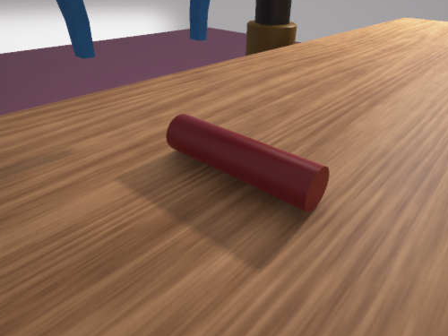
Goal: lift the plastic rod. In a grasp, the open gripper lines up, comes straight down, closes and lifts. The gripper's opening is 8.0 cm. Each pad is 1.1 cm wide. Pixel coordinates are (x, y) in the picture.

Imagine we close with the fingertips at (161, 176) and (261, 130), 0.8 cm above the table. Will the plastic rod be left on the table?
No
